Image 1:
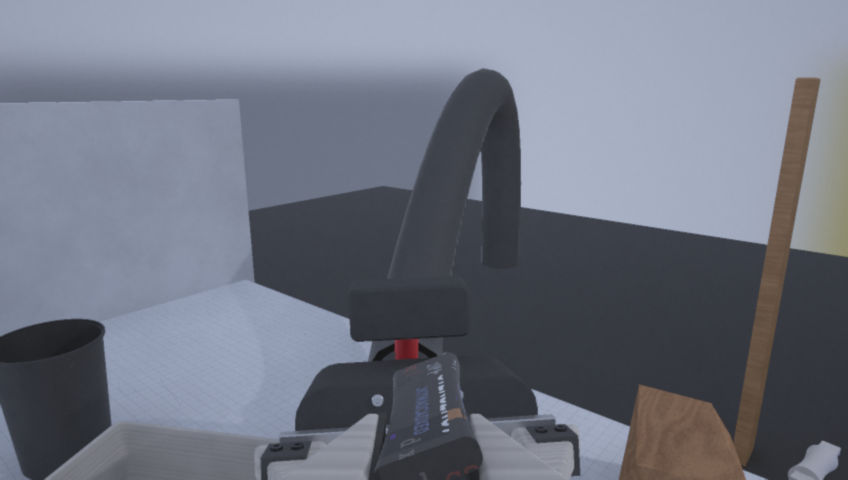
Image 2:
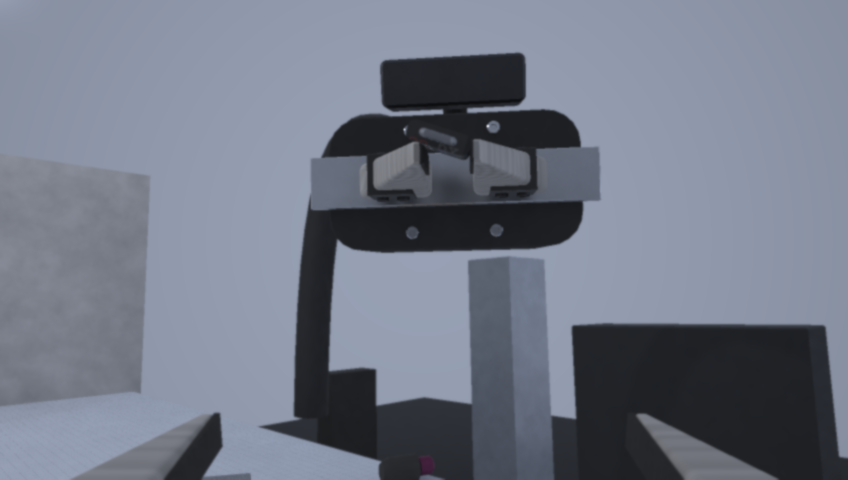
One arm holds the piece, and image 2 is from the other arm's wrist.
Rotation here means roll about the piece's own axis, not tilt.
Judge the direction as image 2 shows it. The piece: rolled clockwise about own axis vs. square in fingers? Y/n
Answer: yes

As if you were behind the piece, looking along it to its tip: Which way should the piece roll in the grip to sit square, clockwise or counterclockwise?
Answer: clockwise
